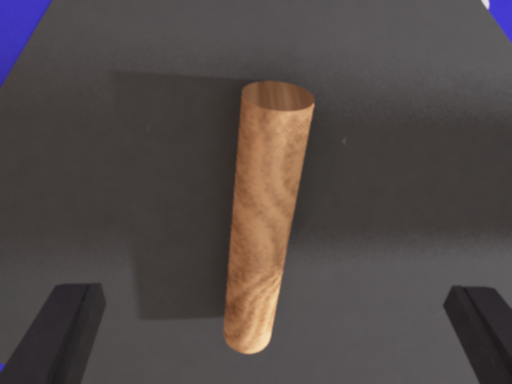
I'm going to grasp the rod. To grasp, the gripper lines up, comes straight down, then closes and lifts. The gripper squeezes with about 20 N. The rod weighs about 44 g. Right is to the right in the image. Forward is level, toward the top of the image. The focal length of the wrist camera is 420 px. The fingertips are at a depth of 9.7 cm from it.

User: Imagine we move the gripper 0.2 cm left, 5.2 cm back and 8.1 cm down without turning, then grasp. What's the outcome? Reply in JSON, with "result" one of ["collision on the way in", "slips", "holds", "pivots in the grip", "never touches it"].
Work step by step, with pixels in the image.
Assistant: Open fingertips: (172, 227) and (343, 229)
Their height above the table: 0.8 cm
Way in: clear.
The fingers overlap it by 1.8 cm from their tips.
Width at the pads: 2.5 cm
Once gripped, the pads press on it head-on.
Weight: about 44 g
Center of mass: (259, 239), 0.2 cm horizontally from the middle of where it's gripped
The pads can hold that.
Answer: {"result": "holds"}
